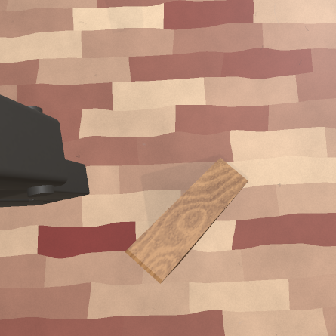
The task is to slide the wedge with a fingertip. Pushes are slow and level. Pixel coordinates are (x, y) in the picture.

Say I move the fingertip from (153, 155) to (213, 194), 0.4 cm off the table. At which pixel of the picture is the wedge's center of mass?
(185, 224)

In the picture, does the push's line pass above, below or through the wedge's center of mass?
Above it

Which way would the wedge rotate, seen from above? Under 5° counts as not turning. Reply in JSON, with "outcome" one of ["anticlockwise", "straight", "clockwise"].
{"outcome": "clockwise"}
